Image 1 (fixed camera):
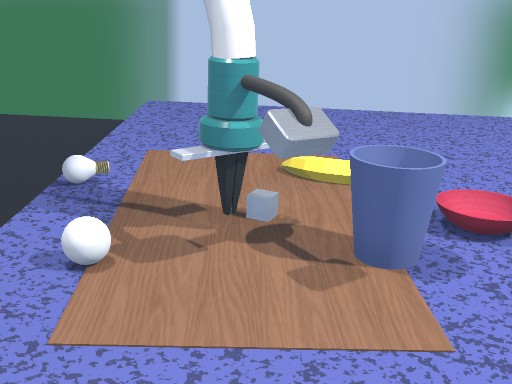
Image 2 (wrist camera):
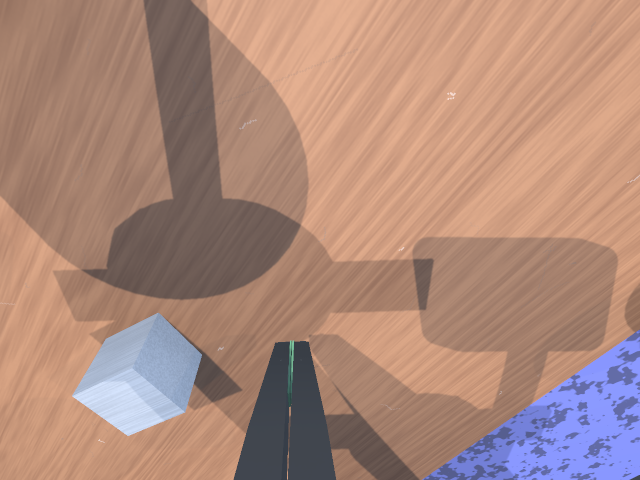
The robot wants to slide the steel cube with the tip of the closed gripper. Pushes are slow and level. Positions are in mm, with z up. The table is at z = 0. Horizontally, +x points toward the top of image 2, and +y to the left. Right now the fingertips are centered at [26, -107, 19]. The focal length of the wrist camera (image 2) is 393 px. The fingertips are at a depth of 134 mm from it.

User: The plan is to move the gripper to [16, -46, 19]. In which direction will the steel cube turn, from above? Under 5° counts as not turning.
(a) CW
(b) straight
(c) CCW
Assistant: c

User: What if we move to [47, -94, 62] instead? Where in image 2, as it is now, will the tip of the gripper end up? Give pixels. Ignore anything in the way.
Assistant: [226, 430]
